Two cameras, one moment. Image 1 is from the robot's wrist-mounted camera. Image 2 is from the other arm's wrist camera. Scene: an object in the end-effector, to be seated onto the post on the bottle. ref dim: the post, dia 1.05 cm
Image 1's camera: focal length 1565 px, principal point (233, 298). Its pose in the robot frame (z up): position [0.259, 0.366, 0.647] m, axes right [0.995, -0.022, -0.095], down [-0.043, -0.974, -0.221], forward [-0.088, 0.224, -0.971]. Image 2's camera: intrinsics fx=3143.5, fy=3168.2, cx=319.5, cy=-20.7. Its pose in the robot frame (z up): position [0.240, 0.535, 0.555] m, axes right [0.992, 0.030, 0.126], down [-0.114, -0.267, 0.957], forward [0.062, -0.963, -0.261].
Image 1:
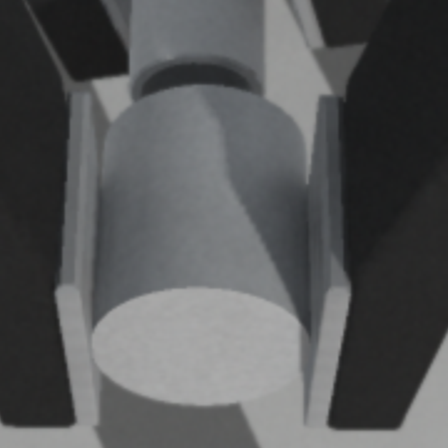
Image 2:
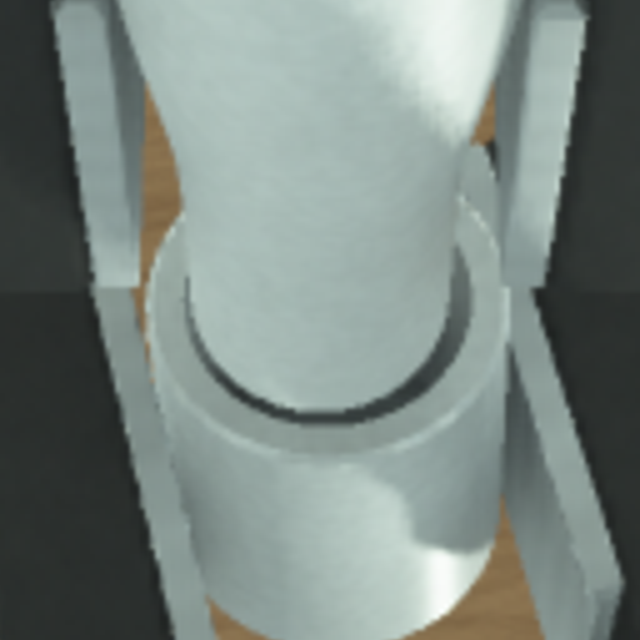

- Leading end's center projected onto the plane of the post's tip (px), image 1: (206, 104)
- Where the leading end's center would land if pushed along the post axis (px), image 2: (328, 257)
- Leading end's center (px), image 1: (205, 149)
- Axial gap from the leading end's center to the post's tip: 4.1 mm
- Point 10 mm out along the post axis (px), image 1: (195, 209)
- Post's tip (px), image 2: (319, 290)
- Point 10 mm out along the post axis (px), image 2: (319, 382)
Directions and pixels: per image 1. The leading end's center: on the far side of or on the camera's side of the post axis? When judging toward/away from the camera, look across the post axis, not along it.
Far side
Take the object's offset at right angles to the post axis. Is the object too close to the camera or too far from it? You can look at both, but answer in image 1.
Too far
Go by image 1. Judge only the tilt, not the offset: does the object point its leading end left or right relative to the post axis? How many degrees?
Right, 1 degree
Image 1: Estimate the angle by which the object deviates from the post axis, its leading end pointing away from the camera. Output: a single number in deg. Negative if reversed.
8
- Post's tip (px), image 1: (197, 95)
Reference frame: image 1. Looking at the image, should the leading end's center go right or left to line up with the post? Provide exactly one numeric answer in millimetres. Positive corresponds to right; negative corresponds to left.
-0.7
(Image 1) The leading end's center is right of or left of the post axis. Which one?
Right
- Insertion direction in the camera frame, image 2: [0.00, -0.48, -0.88]
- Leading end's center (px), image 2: (327, 297)
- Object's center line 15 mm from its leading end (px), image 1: (201, 314)
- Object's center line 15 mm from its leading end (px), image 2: (334, 465)
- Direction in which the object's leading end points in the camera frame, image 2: [-0.02, -0.59, -0.81]
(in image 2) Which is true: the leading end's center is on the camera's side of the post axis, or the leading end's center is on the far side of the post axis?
Far side
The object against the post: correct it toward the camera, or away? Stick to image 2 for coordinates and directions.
toward the camera
